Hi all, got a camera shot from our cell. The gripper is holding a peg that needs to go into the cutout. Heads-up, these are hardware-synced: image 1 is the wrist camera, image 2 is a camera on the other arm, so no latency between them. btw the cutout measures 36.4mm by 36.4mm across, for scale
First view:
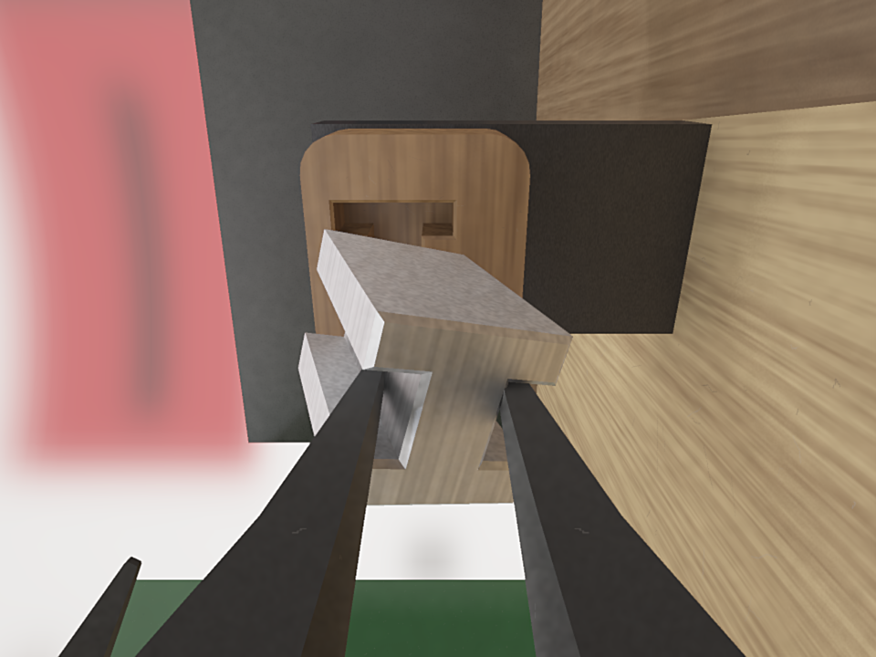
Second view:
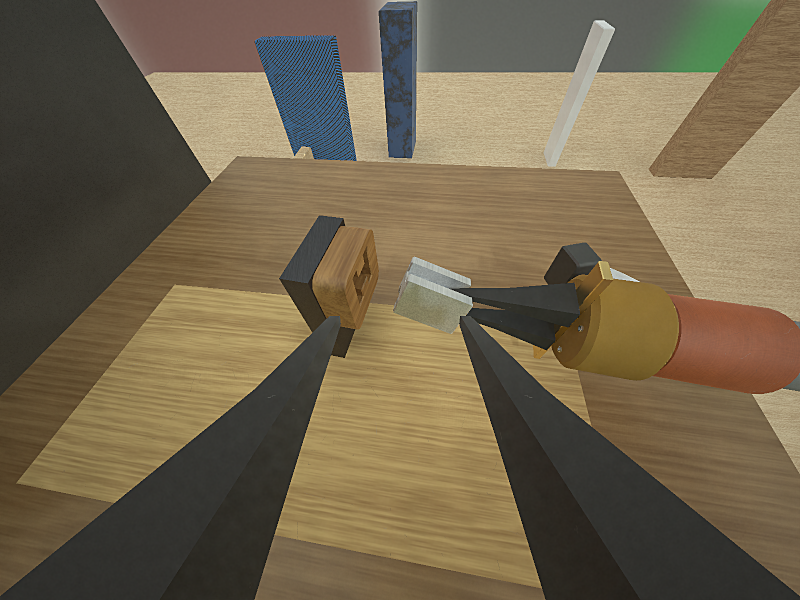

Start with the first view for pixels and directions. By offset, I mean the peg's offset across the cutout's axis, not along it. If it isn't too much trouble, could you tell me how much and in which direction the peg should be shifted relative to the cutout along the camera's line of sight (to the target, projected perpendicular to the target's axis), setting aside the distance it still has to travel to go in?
2.3 mm toward the camera
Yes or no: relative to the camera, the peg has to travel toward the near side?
Yes
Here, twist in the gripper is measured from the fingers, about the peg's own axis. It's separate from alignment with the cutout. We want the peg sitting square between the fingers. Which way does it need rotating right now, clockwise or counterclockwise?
It needs rotating counterclockwise, by 15°.
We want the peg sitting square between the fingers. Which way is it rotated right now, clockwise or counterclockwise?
Right now it's rotated clockwise, by 15°.
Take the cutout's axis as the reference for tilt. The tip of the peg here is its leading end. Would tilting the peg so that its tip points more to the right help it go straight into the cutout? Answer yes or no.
yes
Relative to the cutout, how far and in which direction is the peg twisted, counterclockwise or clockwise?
It's twisted 15° clockwise.
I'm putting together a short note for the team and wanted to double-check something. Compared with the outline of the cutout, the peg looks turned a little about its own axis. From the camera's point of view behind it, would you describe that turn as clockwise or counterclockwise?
Clockwise
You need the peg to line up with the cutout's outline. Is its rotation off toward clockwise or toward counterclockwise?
It's off toward clockwise.
